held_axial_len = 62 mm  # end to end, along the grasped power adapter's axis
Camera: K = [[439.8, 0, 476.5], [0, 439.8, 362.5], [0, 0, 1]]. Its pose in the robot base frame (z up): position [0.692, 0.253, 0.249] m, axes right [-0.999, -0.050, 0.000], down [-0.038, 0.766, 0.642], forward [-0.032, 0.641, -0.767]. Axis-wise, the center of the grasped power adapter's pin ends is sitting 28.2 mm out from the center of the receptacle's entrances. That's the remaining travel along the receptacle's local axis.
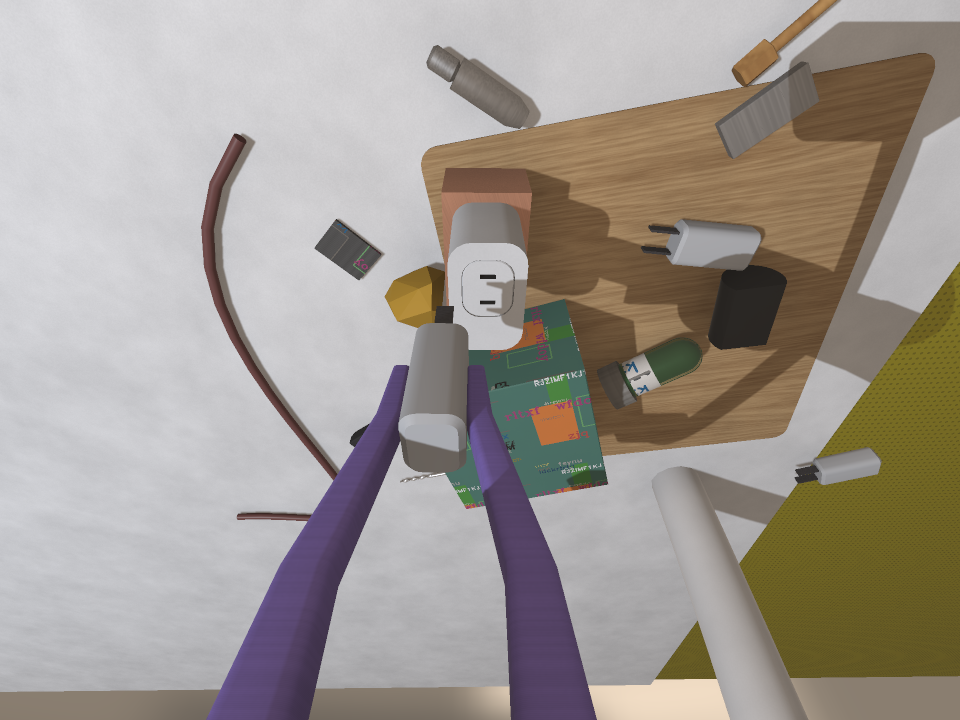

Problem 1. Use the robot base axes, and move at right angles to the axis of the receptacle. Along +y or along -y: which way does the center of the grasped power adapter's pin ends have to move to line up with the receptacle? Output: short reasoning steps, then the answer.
Move right ≈ 16.5 mm, along [-1.00, -0.01, 0.00]
Move farther from the camera ≈ 2.2 mm, along [-0.01, 1.00, 0.00]
y: 16.5 × -0.01 + 2.2 × 1.0 = 2.0 mm
Final answer: +y

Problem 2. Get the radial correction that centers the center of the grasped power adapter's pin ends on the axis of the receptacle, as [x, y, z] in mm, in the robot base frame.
[-16.5, 2.0, 0.0]

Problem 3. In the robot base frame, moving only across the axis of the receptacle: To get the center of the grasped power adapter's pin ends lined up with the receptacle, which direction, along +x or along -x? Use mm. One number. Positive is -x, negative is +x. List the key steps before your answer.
Move right ≈ 16.5 mm, along [-1.00, -0.01, 0.00]
Move farther from the camera ≈ 2.2 mm, along [-0.01, 1.00, 0.00]
x: 16.5 × -1.0 + 2.2 × -0.01 = -16.5 mm
Final answer: 16.5

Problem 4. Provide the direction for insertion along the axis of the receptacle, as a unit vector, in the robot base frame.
[0.00, 0.00, -1.00]

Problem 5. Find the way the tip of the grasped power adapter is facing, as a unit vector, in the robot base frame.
[0.00, 0.02, -1.00]

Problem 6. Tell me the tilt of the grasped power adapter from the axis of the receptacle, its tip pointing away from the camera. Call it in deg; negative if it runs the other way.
1

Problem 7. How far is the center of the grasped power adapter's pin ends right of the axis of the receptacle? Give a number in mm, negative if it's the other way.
-16.5

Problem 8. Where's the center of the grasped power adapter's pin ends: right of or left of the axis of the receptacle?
Left

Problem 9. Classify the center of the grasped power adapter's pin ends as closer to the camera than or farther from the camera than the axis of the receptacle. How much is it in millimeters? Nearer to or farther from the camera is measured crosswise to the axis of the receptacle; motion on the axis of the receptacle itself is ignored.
Closer, 2.2 mm

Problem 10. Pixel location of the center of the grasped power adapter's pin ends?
(446, 321)

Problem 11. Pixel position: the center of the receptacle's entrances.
(487, 289)

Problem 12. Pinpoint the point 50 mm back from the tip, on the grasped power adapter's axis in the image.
(436, 417)

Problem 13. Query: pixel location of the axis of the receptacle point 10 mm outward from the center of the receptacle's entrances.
(488, 302)

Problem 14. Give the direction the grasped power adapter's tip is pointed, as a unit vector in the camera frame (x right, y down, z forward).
[0.00, -0.63, 0.78]

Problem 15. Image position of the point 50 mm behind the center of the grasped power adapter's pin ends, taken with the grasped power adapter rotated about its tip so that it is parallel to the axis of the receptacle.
(436, 419)
